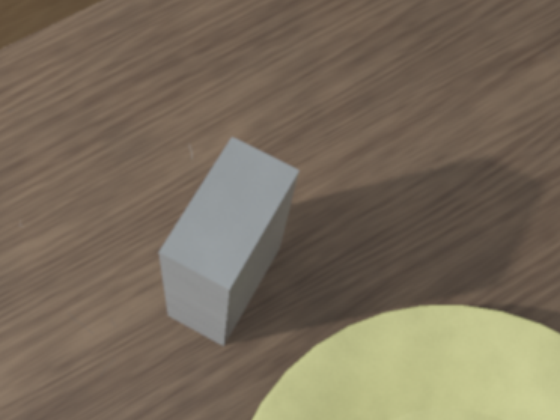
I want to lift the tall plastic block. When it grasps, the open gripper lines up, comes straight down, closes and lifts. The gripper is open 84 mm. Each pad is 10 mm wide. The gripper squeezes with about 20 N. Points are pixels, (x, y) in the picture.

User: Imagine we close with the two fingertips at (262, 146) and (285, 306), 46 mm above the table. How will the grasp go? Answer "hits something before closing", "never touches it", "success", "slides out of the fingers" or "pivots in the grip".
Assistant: slides out of the fingers
